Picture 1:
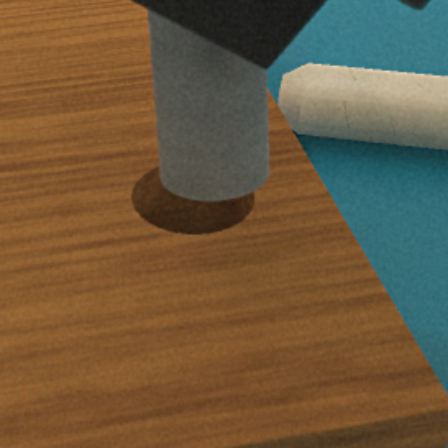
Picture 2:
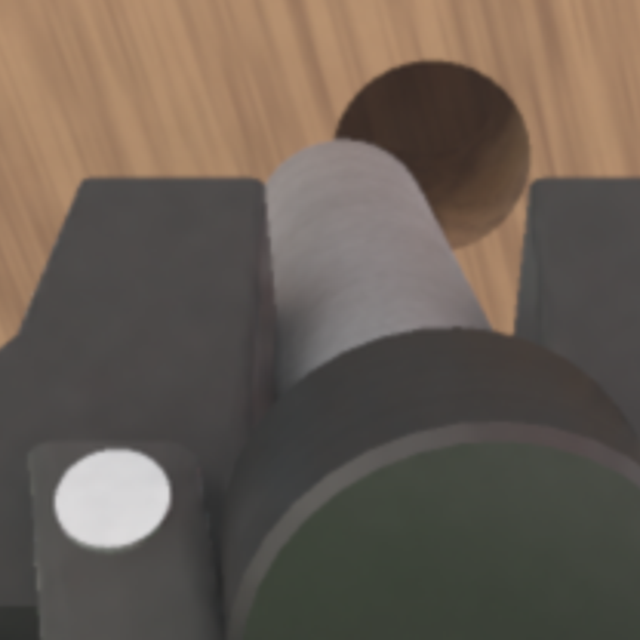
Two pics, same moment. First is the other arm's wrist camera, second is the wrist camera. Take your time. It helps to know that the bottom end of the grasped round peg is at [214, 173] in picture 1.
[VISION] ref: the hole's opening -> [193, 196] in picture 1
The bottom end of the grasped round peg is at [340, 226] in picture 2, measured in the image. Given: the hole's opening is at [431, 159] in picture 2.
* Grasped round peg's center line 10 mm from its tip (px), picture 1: [210, 89]
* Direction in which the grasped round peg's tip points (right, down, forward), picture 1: [0.09, 0.83, 0.55]
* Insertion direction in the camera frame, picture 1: [0.02, 0.77, 0.64]
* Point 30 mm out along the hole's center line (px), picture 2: [448, 325]
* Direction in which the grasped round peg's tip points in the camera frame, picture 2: [-0.11, -0.40, 0.91]
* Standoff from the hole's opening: 8 mm
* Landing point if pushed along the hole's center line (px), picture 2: [342, 188]
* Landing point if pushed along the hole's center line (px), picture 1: [212, 230]

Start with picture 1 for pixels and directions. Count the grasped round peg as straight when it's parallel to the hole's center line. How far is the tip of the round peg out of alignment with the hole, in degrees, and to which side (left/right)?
5 degrees, right

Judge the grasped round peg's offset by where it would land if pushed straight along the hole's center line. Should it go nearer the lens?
No

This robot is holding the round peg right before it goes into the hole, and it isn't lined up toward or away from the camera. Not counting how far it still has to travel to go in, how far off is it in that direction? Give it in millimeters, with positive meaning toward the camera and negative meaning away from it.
+6 mm

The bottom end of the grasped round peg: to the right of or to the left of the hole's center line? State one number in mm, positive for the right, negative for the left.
2

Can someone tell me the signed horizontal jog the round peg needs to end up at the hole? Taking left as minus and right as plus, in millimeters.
-2 mm

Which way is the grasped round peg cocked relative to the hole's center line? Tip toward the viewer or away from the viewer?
Toward

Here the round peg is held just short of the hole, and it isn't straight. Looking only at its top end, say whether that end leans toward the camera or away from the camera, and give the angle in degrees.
Away from the camera, 6°
